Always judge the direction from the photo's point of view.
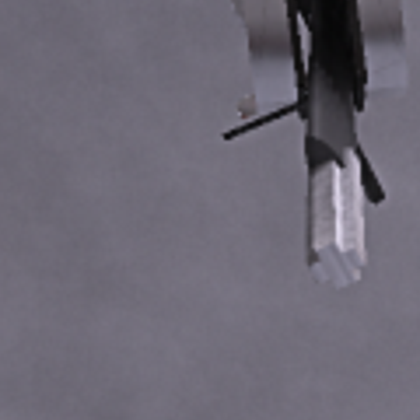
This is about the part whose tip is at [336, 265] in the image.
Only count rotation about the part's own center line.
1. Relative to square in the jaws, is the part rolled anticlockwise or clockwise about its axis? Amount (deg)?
Anticlockwise, 19 degrees
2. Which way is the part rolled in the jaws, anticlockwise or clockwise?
Anticlockwise
